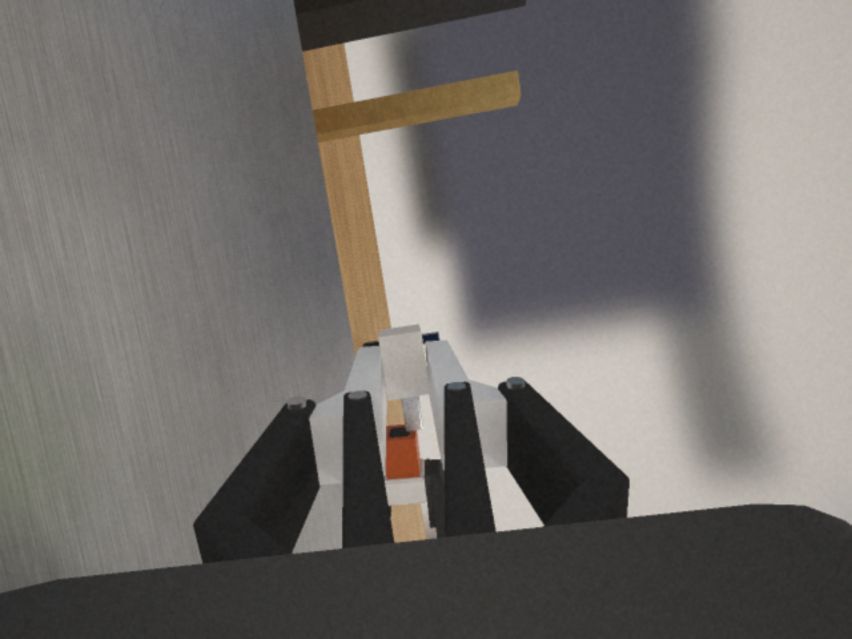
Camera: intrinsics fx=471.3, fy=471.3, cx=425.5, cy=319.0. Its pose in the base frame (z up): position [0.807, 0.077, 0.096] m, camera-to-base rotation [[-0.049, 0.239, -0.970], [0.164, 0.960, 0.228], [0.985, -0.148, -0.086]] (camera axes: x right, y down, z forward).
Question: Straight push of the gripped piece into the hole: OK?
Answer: No. Swing the gripped piece's back end 2° right and 5° to the near side, pivoting on its leading end. Twist it 5° clockwise, as seen from its back end. Move the gripped piece 5 mm left and 1 mm to the near side. Then push it straight in.

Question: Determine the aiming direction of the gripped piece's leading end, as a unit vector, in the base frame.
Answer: [0.09, 1.00, -0.02]

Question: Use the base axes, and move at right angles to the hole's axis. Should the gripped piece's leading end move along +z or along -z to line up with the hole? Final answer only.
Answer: -z

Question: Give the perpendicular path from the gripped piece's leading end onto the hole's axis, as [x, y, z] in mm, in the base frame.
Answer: [1.6, -0.3, -5.1]

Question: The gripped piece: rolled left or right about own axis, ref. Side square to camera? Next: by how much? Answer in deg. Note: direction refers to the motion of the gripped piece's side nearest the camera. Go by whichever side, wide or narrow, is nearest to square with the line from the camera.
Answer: Hard to tell from this view: probably between 24° left and 12° right. A closer look or another angle would help.

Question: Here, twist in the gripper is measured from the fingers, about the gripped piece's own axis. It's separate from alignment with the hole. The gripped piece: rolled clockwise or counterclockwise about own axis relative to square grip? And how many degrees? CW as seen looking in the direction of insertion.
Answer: Can't tell exactly from this view: probably between 18° clockwise and 17° counterclockwise. I'd look again from closer, or from another side.
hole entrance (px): (399, 432)
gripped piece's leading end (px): (414, 427)
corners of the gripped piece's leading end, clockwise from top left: (405, 425), (422, 423), (423, 429), (406, 432)
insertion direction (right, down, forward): [0.10, 0.97, 0.23]
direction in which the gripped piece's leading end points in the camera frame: [0.14, 0.98, 0.14]

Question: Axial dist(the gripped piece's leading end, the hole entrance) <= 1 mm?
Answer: yes
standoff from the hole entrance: 1 mm
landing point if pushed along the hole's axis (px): (414, 428)
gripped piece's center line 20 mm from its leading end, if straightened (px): (408, 373)
